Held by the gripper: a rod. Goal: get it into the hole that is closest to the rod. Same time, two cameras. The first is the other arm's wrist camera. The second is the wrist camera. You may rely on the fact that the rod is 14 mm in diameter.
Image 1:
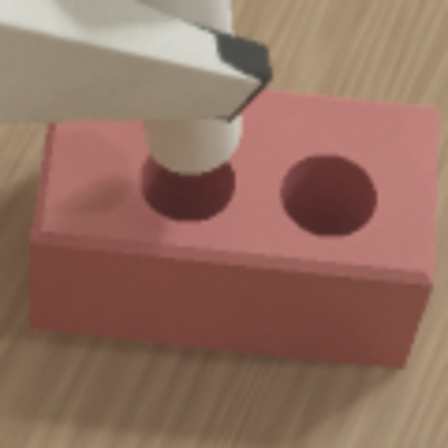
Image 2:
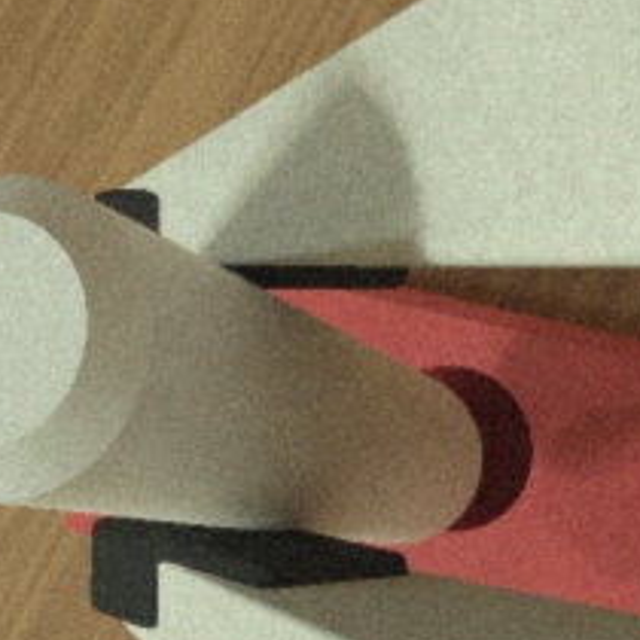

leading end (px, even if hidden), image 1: (192, 136)
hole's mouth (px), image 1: (187, 180)
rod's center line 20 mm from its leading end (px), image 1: (184, 72)
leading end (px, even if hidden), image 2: (398, 457)
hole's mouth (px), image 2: (449, 447)
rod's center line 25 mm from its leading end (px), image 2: (312, 431)
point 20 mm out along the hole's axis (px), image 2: (359, 448)
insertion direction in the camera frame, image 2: [0.57, 0.10, 0.81]
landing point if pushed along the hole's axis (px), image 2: (447, 456)
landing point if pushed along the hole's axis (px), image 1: (187, 176)
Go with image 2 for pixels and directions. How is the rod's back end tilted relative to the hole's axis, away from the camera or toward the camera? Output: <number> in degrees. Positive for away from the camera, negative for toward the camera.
-8.3
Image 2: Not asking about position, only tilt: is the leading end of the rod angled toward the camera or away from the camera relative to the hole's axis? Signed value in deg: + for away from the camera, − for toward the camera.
+8.3
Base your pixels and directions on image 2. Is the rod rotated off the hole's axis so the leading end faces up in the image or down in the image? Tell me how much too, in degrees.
down, 4.4 degrees
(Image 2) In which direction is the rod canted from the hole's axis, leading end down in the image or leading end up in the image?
down
